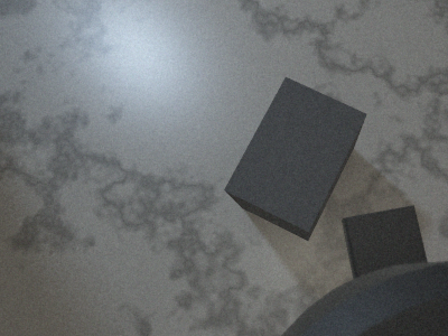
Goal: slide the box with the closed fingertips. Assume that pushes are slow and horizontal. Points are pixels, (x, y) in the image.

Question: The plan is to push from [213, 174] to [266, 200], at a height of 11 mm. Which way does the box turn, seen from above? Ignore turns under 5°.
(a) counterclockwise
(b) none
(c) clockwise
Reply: a
